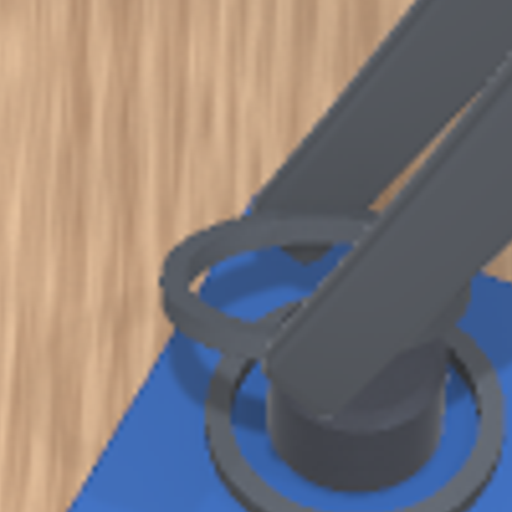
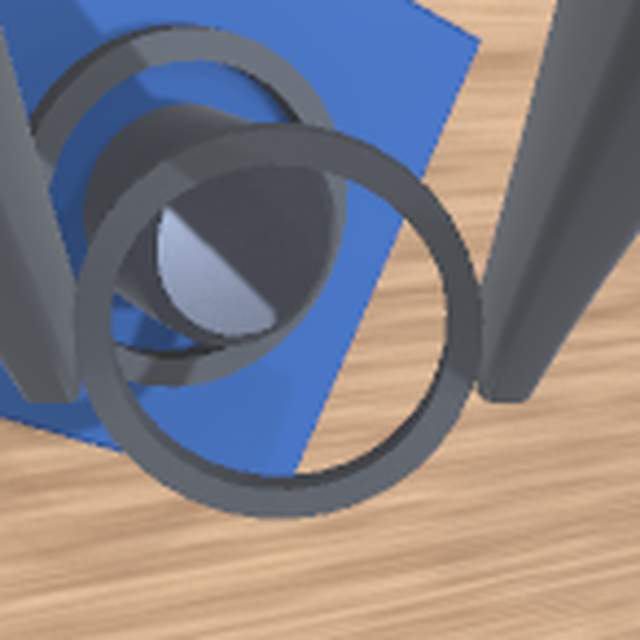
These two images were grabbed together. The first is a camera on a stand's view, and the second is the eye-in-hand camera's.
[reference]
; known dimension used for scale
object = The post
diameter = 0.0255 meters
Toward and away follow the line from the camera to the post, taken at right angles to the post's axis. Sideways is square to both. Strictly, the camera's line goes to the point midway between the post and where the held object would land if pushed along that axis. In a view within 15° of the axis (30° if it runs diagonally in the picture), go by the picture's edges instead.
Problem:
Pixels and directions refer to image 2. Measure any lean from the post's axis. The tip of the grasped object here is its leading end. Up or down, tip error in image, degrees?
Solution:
Up 15°

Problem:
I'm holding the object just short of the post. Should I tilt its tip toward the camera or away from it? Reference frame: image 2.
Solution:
Toward the camera.

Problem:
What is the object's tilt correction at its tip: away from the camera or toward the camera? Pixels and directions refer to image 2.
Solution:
The tip needs 23° toward the camera.

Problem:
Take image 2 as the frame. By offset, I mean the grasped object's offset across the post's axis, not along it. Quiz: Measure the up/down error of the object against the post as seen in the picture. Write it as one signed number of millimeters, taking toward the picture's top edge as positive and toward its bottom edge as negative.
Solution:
-6.0 mm

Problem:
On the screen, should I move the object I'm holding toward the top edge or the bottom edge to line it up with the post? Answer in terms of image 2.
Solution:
top

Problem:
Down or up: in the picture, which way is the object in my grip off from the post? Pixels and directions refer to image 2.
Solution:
down
